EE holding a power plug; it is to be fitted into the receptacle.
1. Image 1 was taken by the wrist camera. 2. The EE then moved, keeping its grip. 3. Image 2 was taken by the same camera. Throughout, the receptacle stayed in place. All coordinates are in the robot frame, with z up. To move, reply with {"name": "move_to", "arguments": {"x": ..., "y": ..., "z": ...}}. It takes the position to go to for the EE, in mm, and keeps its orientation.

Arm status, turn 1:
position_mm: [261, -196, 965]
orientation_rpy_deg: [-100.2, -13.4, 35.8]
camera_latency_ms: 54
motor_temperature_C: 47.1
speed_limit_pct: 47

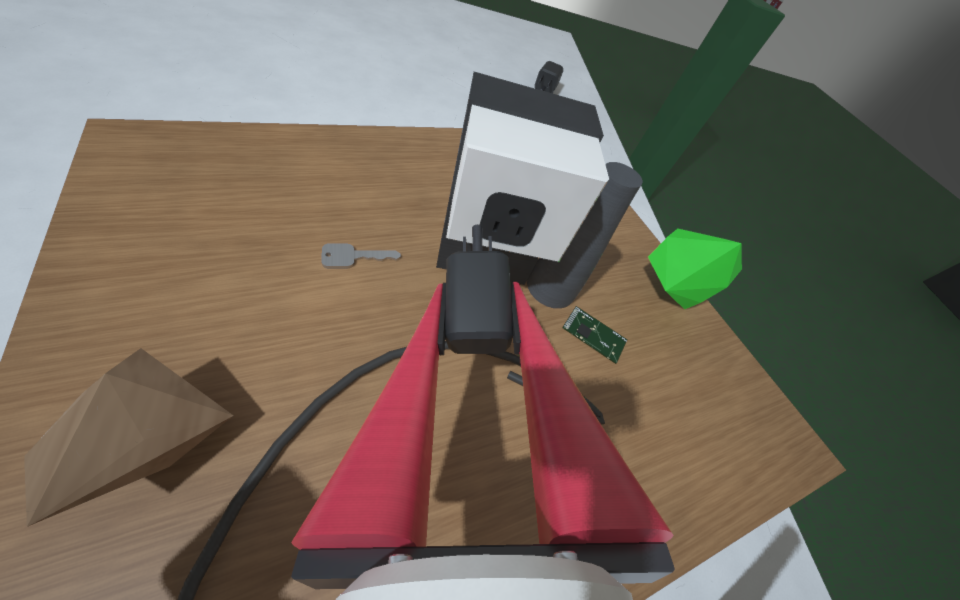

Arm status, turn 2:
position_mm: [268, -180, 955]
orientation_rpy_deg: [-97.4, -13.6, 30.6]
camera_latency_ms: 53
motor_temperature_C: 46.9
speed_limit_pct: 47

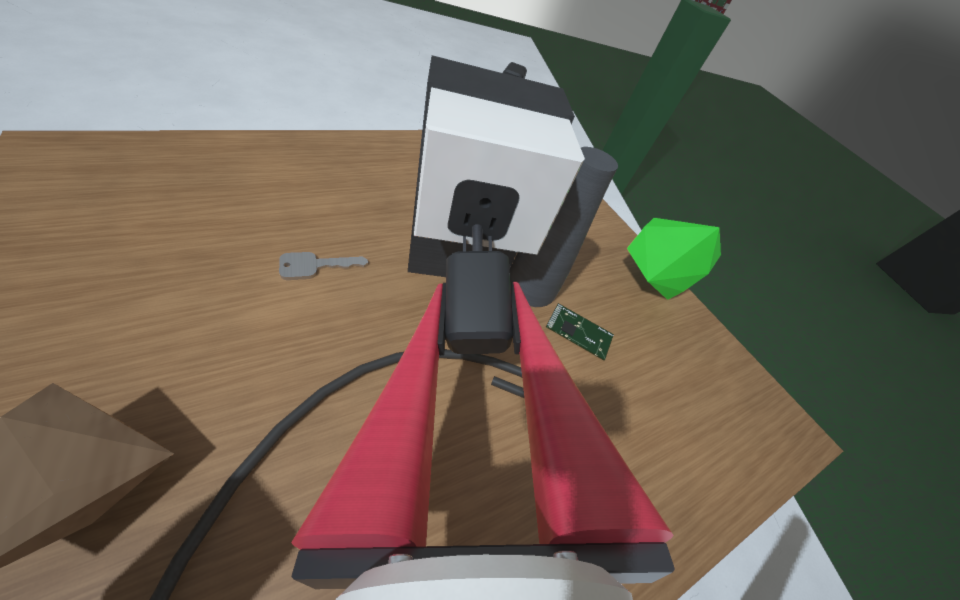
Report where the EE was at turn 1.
[261, -196, 965]

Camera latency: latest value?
53 ms
